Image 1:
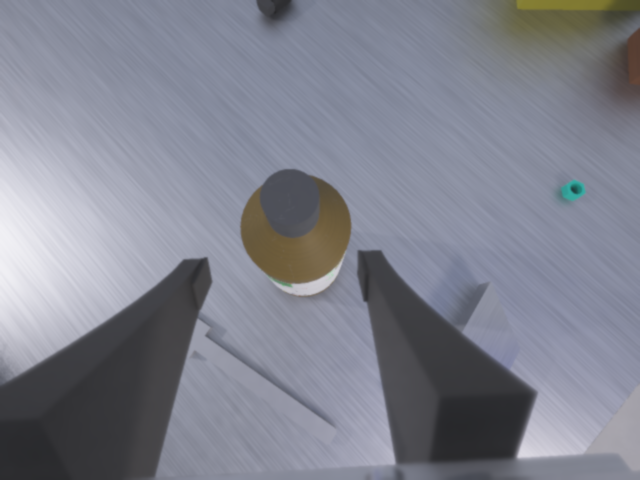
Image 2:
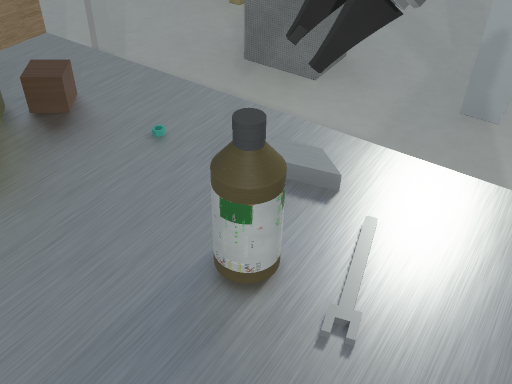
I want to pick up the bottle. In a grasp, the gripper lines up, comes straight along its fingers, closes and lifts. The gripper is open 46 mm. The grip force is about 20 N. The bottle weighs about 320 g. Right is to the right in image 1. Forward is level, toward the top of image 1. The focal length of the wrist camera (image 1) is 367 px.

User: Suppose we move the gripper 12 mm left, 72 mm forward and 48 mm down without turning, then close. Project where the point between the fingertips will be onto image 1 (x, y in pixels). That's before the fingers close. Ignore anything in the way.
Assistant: [271, 135]

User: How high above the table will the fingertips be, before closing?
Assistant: 165 mm

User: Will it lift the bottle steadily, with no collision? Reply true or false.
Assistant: false

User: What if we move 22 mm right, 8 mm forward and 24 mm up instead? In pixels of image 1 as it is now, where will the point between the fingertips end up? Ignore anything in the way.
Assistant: [363, 217]

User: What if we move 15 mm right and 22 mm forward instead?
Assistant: [330, 198]
